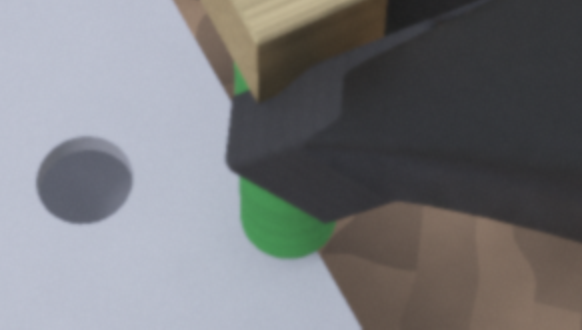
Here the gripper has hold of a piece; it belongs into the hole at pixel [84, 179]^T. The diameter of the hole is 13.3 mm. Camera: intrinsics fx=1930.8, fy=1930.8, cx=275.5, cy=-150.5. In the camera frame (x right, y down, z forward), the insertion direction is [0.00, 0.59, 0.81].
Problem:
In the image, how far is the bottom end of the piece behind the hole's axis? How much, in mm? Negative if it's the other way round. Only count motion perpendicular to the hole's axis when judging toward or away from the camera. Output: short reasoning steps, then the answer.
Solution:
Leading end at (288, 218), hole at (84, 179)
Gap along the axis ≈ 0.2 mm
Pushed straight in, it lands at (288, 219)
Its miss has a component of 60.3 px toward the viewer
Scale that way ≈ 6.73 px/mm
Offset = 60.3 / 6.73 = 9.0 mm
Answer: -9.0
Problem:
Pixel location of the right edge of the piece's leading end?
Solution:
(326, 214)
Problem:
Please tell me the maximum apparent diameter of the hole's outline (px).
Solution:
98
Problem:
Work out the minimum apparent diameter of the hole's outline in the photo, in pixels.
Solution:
87
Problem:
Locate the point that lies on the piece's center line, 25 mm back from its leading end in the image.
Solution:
(289, 130)
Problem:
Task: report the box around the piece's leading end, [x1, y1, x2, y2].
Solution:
[250, 184, 326, 254]
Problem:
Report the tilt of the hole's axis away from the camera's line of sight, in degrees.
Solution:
27
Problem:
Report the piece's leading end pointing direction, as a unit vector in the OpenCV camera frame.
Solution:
[0.00, 0.59, 0.81]
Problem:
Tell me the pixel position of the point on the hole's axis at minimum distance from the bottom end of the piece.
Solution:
(84, 179)
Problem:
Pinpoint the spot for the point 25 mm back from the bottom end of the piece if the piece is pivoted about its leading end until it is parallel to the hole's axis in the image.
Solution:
(289, 131)
